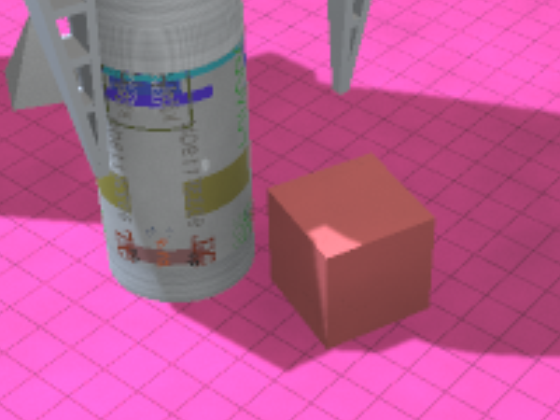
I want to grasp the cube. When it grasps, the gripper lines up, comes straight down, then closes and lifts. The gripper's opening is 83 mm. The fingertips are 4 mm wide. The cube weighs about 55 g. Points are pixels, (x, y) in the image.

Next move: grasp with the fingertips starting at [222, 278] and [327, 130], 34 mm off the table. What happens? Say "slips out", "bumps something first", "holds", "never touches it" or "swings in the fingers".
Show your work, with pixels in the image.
Way in: clear.
The fingers overlap it by 5 mm from their tips.
They meet a corner or a slope.
That's too steep for friction to hold.
Answer: slips out
